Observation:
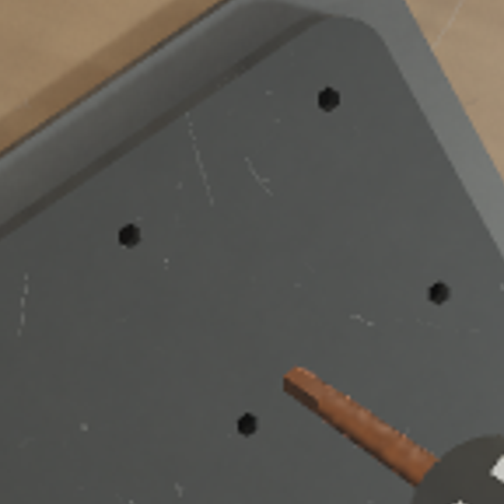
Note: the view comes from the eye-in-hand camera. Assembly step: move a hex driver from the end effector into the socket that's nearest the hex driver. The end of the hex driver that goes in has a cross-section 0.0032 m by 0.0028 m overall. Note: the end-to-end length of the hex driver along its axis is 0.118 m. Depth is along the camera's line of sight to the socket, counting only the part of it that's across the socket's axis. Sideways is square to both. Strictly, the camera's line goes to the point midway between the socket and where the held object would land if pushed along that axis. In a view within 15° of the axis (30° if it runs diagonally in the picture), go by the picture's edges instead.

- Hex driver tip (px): (296, 381)
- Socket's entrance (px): (129, 235)
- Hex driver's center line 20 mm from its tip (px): (372, 435)
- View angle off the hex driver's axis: 25 degrees
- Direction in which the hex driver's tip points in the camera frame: [-0.23, -0.33, 0.92]
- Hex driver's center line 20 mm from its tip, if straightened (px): (365, 424)
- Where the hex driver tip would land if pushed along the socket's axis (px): (98, 256)
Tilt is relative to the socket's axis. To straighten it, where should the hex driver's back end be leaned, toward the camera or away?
It should be leaned toward the camera.
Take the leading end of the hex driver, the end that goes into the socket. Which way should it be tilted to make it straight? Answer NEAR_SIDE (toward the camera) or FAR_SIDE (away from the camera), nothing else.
FAR_SIDE
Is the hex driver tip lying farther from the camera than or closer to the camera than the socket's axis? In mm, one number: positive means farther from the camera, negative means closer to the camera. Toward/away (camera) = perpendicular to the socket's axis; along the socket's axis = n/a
-2
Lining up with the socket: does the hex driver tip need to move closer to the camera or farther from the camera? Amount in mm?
2 mm farther
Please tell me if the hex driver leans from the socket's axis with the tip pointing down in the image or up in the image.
Up
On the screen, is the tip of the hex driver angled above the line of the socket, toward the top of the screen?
Yes
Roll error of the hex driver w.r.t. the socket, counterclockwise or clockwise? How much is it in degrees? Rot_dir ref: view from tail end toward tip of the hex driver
Unclear from this view: somewhere between 22 degrees clockwise and 15 degrees counterclockwise. I'd look again from closer, or from another side.
